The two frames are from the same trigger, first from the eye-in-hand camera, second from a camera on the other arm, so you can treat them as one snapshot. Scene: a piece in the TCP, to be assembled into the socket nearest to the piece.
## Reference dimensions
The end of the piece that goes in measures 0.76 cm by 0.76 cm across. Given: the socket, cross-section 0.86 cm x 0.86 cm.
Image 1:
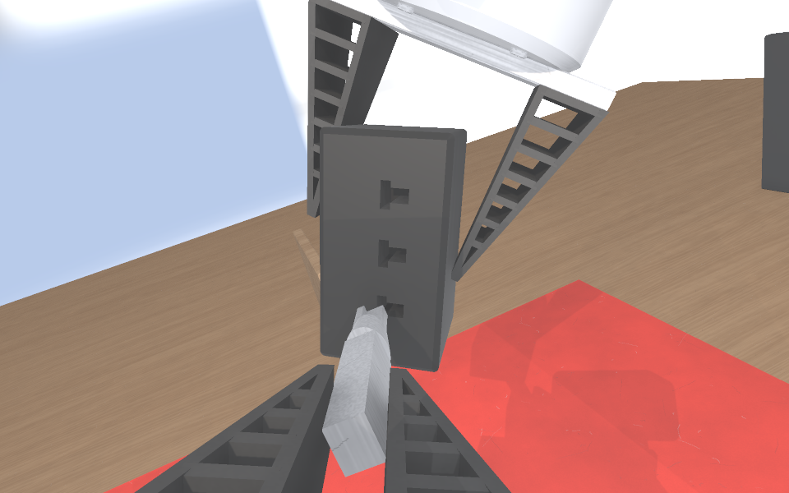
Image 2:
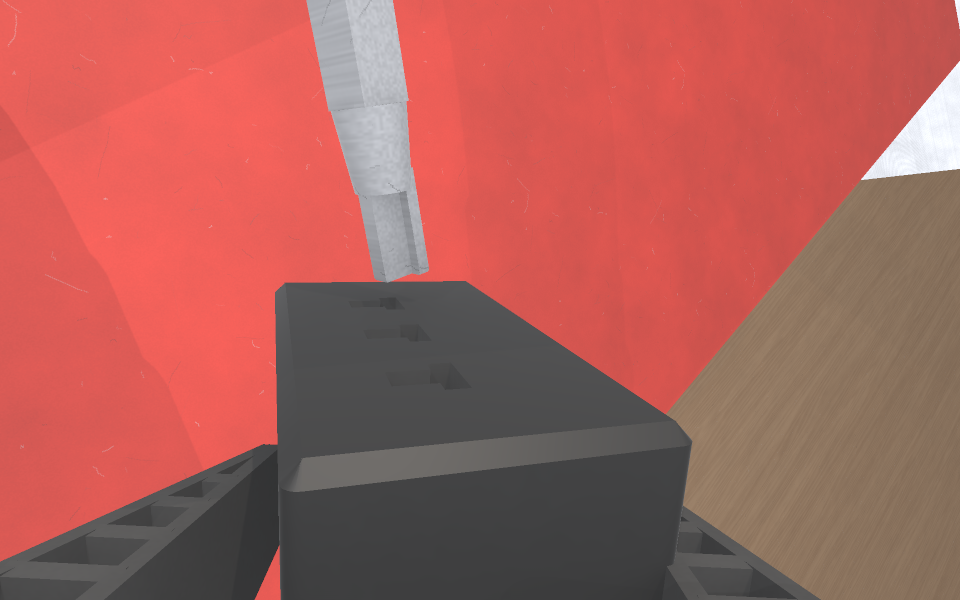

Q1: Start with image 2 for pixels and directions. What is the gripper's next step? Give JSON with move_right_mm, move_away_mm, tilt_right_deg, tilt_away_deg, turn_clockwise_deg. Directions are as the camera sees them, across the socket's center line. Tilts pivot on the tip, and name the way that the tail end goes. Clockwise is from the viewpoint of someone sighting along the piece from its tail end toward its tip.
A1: {"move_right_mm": -3.8, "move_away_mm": -0.6, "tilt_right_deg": 11, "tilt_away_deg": 6, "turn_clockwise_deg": 26}
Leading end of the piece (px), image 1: [373, 314]
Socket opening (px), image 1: [389, 309]
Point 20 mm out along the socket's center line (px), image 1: [373, 337]
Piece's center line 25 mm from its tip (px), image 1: [368, 348]
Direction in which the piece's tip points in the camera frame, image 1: [0.01, -0.21, 0.98]
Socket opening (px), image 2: [375, 303]
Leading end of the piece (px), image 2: [398, 274]
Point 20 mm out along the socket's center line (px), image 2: [377, 184]
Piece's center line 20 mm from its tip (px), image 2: [377, 156]
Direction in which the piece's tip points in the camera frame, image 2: [0.12, 0.93, 0.34]
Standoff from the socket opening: 5 mm
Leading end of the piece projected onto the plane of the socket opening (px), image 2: [397, 303]
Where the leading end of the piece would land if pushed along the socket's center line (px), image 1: [378, 308]

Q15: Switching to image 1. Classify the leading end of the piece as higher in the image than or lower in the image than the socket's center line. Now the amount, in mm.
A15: 0 mm
